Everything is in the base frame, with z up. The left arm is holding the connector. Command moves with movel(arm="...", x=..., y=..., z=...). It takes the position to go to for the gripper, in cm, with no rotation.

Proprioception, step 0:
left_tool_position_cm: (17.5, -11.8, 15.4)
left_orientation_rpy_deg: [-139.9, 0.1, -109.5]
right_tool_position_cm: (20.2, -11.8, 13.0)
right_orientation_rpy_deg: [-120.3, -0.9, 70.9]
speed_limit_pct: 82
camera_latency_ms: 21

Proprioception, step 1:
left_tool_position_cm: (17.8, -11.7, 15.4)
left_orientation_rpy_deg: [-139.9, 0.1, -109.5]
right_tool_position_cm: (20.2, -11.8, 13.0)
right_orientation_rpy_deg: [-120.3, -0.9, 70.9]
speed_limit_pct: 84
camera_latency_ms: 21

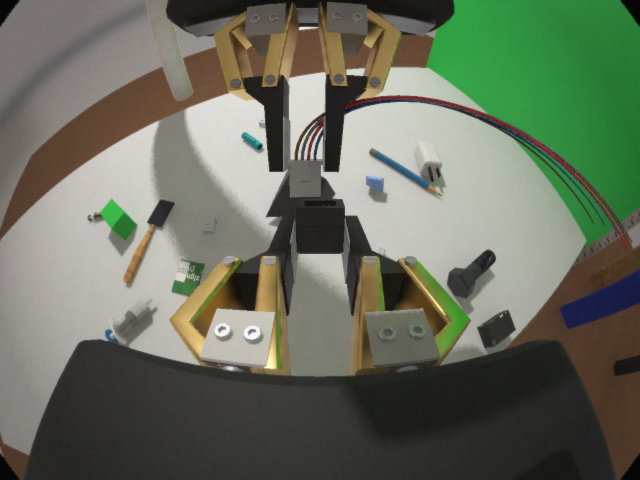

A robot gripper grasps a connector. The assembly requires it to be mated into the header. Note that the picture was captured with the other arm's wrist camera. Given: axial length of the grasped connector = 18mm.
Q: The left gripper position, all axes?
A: (17.8, -11.7, 15.4)
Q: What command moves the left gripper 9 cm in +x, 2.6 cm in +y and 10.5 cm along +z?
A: movel(arm="left", x=26.8, y=-9.1, z=25.9)
